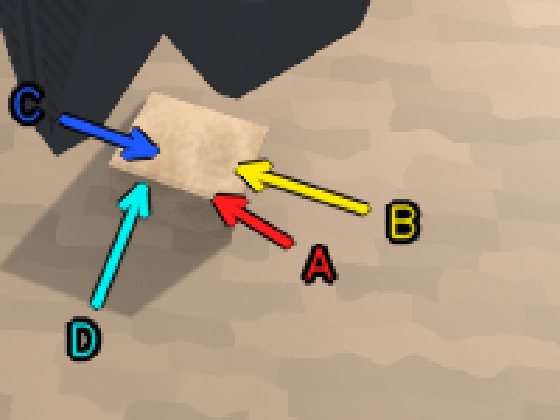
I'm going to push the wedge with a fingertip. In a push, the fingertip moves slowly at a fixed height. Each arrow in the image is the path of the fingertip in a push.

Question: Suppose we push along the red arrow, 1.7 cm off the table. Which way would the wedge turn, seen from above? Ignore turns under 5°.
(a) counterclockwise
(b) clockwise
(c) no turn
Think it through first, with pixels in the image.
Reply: The push goes from (288, 243) to (218, 200).
In the image, it goes mostly left.
The center of mass is at (185, 167). Projected to the push's height, it's at (187, 153).
The push's line passes below the center of mass.
Pushing left, below the center of mass, turns it clockwise.
Answer: b
